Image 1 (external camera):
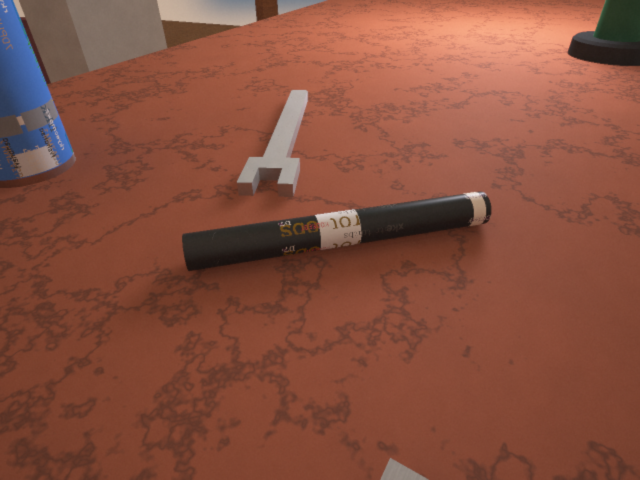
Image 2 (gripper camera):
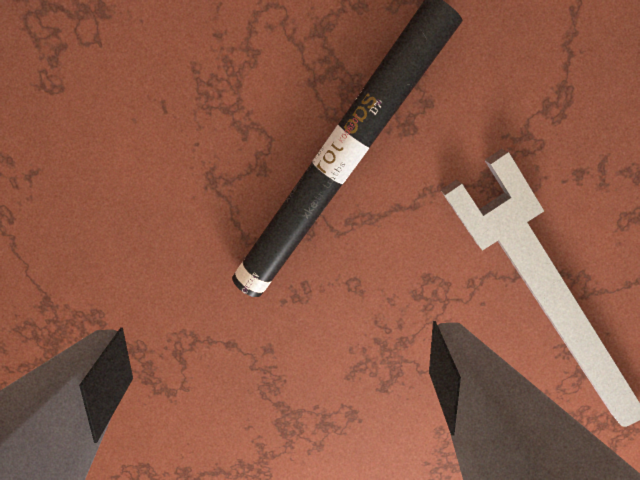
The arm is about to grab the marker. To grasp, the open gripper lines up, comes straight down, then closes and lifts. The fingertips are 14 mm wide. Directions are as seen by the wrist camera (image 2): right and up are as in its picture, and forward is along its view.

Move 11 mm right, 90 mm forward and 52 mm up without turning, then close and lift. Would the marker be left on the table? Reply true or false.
false

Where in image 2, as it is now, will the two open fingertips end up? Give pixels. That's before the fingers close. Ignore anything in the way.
(241, 181) and (407, 177)

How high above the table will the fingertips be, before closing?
6 mm

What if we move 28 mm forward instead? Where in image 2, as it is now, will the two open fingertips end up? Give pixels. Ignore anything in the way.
(168, 330) and (408, 325)
